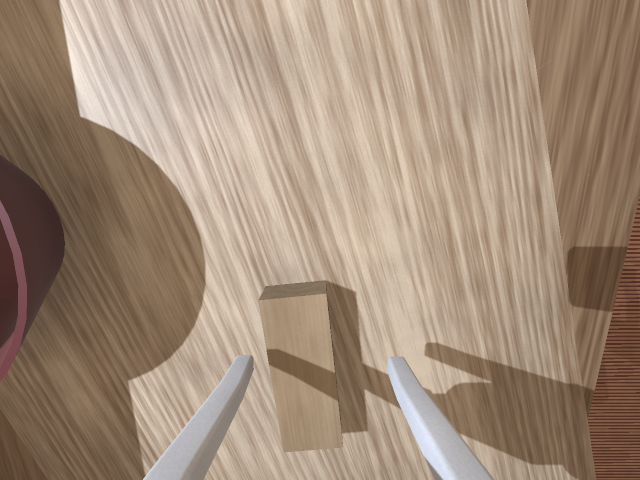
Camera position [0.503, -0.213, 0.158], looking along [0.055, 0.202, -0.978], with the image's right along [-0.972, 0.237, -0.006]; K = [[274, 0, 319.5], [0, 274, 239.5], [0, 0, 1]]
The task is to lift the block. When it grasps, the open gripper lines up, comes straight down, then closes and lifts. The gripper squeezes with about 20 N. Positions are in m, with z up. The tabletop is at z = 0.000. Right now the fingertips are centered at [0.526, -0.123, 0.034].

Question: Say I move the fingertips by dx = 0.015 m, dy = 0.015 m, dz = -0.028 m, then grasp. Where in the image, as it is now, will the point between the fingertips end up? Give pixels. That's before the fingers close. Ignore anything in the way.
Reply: [303, 359]

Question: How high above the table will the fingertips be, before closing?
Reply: 0.006 m

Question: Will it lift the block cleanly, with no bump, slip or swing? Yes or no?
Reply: Yes

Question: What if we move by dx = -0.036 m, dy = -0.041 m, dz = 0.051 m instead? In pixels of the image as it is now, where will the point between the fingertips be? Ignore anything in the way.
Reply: [406, 331]
